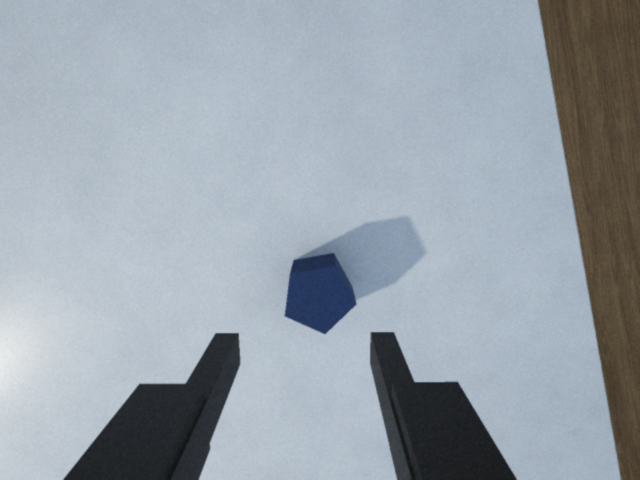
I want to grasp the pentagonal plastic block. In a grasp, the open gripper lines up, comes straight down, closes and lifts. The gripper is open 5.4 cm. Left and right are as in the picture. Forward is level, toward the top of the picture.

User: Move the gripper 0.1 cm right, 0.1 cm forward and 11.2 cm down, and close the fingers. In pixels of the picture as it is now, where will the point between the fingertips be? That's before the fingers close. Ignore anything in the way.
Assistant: (313, 266)

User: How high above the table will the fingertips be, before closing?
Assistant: 3.5 cm

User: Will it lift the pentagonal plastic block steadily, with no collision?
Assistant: No

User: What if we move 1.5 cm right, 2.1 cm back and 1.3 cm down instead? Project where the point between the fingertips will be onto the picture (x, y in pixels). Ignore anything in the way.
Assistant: (339, 372)

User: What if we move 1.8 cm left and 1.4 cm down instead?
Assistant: (267, 330)

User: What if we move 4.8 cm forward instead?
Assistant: (304, 233)

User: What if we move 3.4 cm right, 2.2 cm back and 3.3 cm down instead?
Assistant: (374, 352)

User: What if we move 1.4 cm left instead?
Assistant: (270, 345)

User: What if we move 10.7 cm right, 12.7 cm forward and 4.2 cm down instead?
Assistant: (543, 44)

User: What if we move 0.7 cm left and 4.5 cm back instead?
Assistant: (291, 436)

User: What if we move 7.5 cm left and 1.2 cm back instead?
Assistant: (130, 371)
